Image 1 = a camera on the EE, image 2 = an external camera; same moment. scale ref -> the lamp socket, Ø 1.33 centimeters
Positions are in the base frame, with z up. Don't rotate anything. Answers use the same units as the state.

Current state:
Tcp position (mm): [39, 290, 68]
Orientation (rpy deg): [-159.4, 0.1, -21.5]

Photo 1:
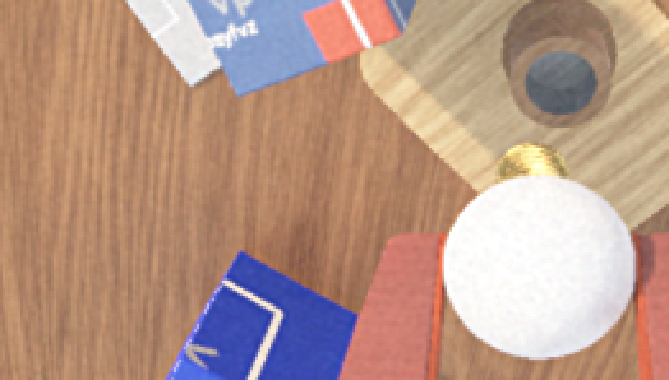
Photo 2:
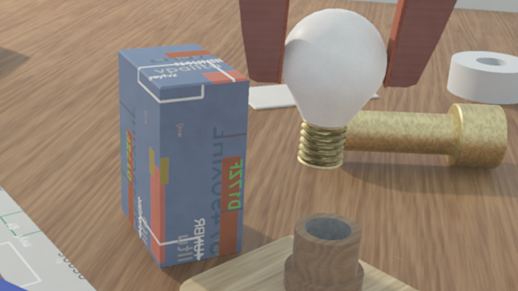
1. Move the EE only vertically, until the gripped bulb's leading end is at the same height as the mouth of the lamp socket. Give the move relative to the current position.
[0, 0, -23]
